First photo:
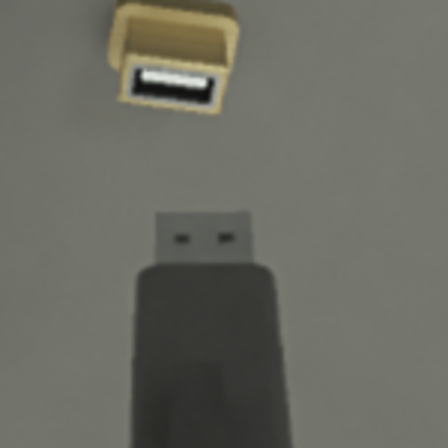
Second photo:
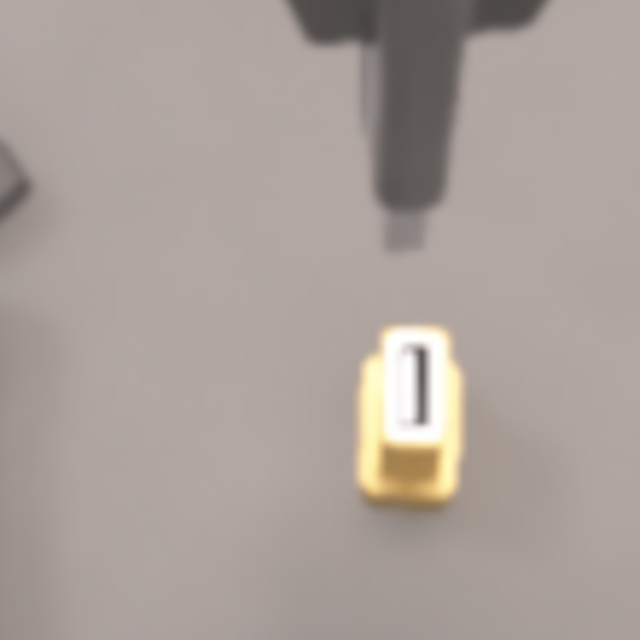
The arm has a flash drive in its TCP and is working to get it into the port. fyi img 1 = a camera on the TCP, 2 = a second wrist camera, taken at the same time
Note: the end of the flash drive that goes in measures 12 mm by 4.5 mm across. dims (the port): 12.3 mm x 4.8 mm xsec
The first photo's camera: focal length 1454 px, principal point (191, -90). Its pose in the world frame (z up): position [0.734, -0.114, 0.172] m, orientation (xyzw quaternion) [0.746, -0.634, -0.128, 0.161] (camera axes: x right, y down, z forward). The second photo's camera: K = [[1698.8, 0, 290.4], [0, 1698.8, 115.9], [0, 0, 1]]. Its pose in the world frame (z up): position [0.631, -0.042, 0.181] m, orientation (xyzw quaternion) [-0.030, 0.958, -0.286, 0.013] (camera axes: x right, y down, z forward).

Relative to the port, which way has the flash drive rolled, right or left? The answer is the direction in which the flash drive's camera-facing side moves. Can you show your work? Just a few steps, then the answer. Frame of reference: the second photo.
Across its tip, its midline runs from (376, 206) to (417, 202)
Matched to the port, that would run from (375, 203) to (417, 205)
So it's rolled about 10° right
Answer: right

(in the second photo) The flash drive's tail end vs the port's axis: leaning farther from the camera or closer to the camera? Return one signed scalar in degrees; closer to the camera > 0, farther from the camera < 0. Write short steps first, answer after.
If it were straight, the flash drive would be seen about 30° from end-on
It's seen about 30° from end-on
Its tail end leans 30 - 30 = 0°
Answer: 0

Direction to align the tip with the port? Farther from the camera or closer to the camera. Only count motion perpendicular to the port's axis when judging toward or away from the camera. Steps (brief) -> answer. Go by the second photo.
The second photo: tip at (396, 204), port at (414, 385)
The first photo: tip at (203, 225), port at (173, 86)
Let g be the gap along the axis, d the offset away from the second photo's camera, and s the offset to the right in the second photo
s ≈ -4.4 mm
In the second photo it looks 18.9 mm out along the axis: 0.41 g + 0.91 d + 0.02 s = 18.9
In the first photo it looks 3.6 mm across the axis (right is positive): 0.97 d - 0.23 s = 3.6
Solving: g = 40.4 mm, d = 2.7 mm
Answer: closer
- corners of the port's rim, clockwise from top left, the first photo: (135, 67), (216, 78), (210, 105), (130, 94)
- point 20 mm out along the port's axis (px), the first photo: (173, 160)
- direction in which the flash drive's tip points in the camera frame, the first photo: [-0.01, -0.40, 0.92]
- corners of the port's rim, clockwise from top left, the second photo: (397, 340), (434, 342), (432, 431), (394, 429)
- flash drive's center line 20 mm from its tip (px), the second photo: (405, 101)
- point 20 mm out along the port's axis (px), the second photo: (423, 314)
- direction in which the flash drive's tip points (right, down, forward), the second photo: [0.01, 0.55, 0.84]
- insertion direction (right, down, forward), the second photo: [0.01, 0.55, 0.84]
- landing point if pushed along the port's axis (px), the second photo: (382, 361)
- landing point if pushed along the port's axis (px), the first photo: (197, 65)

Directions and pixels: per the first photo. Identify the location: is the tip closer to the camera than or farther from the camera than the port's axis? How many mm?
3.6 mm closer
